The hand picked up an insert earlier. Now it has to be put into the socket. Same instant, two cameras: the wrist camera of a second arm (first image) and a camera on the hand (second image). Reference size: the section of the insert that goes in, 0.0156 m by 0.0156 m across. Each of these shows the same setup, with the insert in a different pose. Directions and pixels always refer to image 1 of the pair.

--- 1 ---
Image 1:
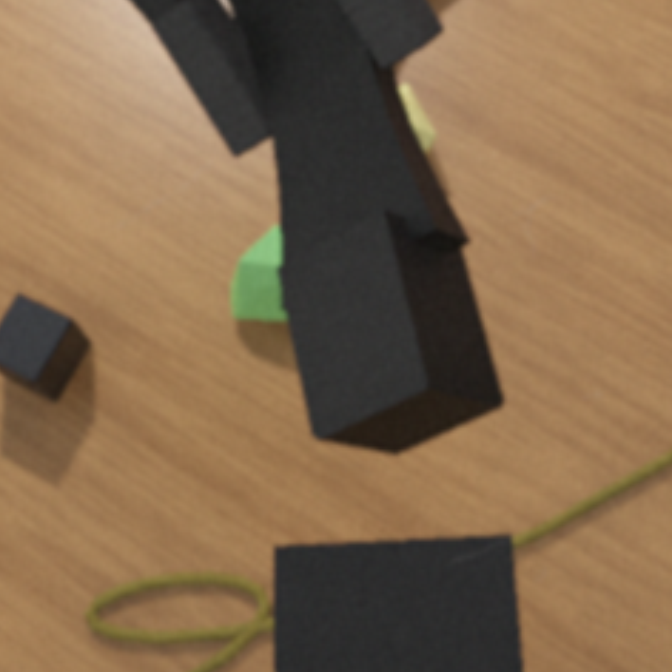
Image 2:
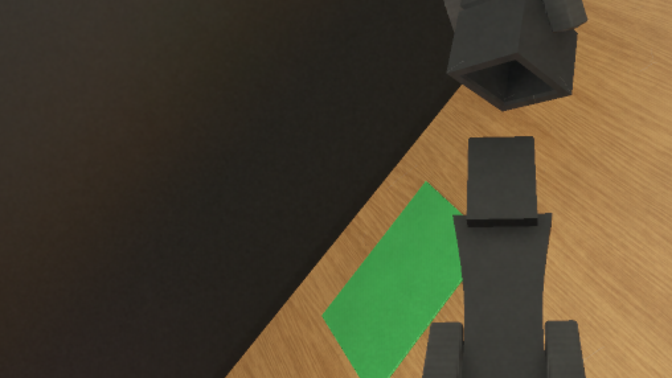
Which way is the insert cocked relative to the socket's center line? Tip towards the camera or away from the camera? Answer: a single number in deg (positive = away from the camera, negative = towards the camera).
0
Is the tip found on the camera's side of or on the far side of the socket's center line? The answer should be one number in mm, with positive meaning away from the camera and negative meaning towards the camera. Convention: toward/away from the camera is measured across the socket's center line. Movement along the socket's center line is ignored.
4.4
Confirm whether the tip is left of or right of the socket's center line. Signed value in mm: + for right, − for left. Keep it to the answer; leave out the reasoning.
2.9
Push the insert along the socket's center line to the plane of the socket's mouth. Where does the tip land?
(420, 575)

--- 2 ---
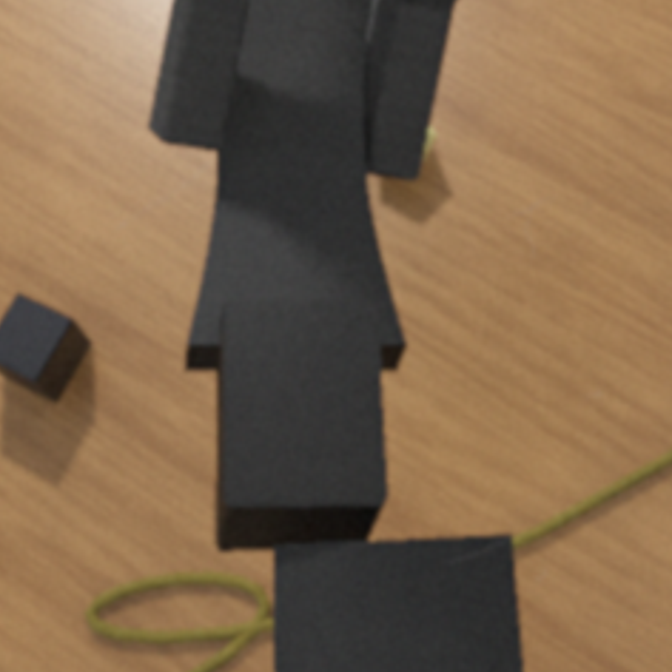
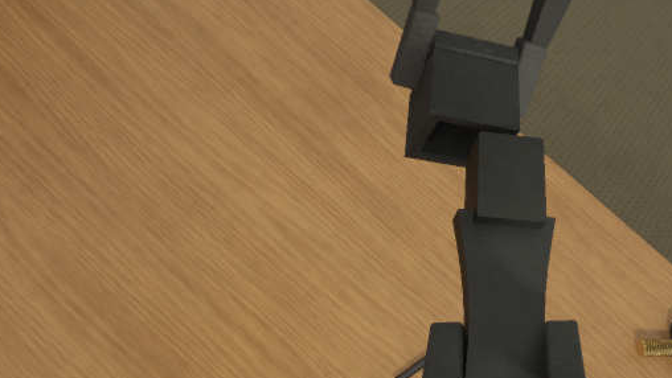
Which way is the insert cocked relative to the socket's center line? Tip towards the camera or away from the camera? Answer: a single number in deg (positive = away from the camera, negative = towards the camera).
-2
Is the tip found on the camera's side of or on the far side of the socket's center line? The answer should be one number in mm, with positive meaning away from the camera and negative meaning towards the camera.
-6.2
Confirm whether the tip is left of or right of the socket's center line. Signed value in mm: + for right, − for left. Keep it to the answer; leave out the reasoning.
-9.1
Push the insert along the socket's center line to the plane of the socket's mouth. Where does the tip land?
(299, 556)

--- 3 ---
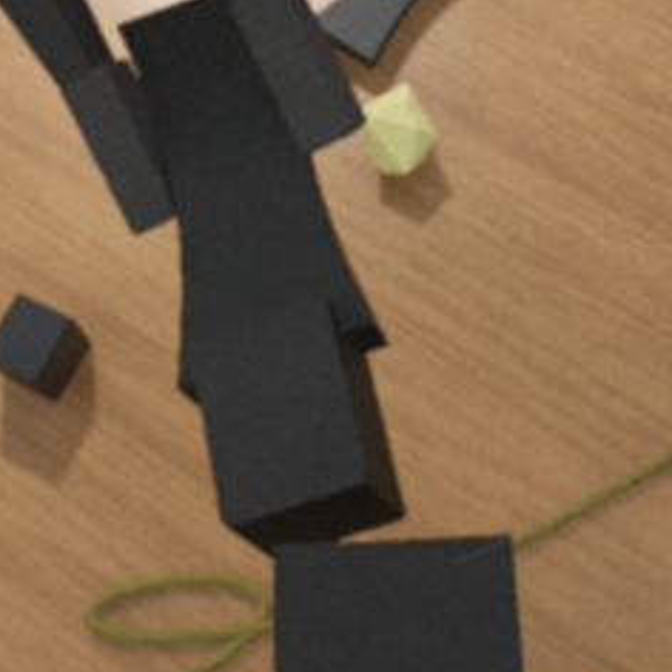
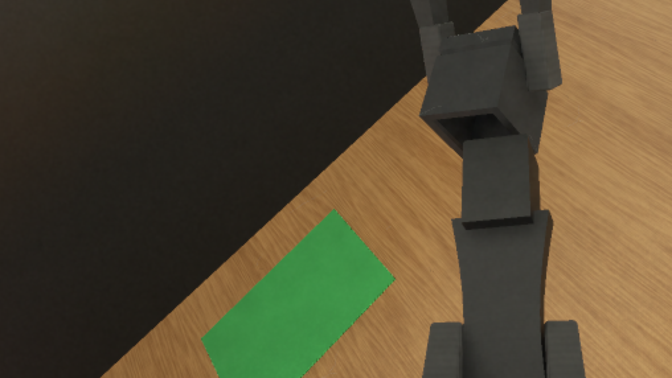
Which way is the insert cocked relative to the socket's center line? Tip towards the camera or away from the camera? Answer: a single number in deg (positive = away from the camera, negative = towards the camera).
-4
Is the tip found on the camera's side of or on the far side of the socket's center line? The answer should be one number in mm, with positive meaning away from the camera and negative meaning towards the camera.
0.9
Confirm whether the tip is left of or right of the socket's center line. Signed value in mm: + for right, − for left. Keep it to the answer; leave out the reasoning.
-7.3
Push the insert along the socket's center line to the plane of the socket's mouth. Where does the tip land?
(319, 572)

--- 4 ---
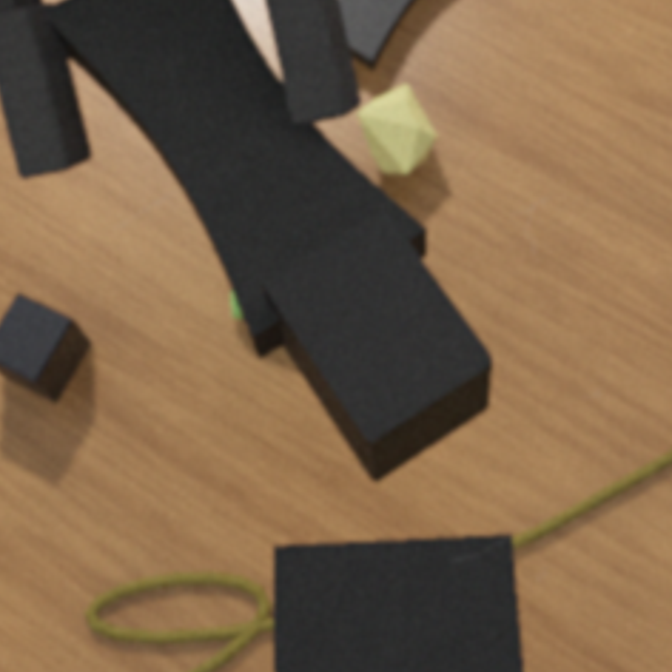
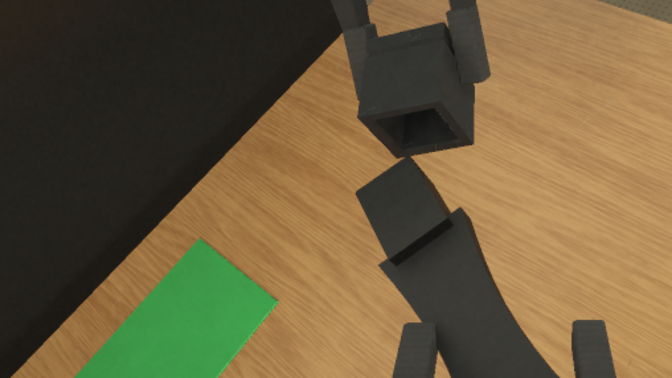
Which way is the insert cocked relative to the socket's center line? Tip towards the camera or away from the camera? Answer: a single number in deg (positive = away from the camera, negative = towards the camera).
0
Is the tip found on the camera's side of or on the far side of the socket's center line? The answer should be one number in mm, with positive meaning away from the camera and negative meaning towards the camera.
0.3
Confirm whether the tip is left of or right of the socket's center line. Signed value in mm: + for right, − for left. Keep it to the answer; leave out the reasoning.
5.2
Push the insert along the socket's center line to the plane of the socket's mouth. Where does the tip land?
(442, 564)

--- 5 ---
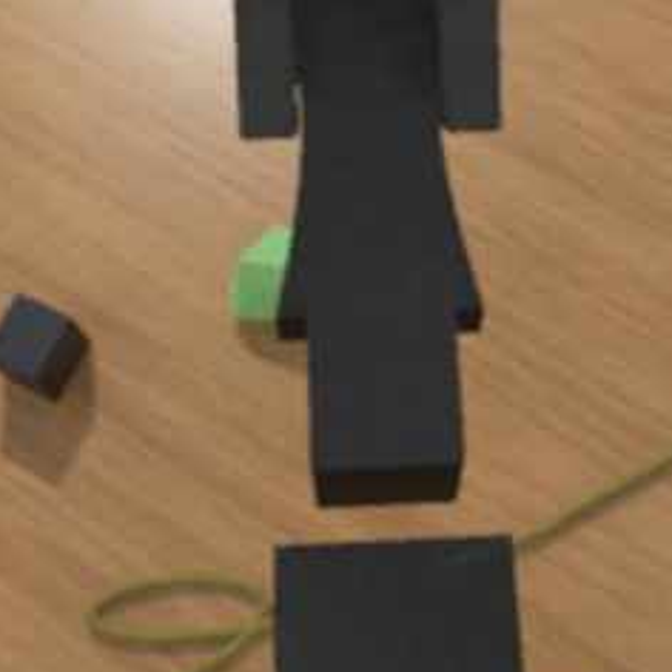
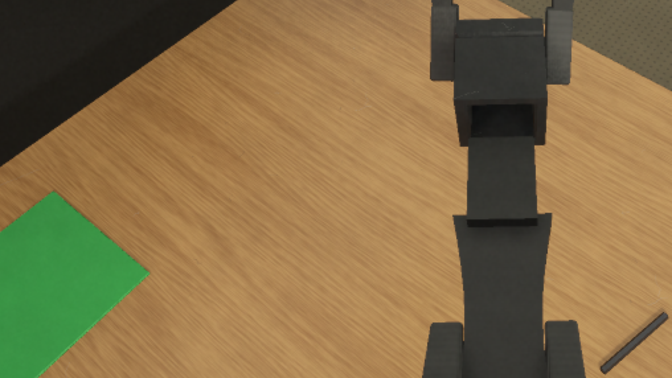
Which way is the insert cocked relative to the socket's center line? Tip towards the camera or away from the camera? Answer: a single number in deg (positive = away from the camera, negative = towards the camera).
0
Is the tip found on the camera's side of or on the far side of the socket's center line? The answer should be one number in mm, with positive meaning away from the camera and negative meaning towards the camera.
0.0
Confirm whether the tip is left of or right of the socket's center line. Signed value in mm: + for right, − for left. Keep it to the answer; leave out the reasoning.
0.0
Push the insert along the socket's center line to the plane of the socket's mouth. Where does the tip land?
(391, 567)
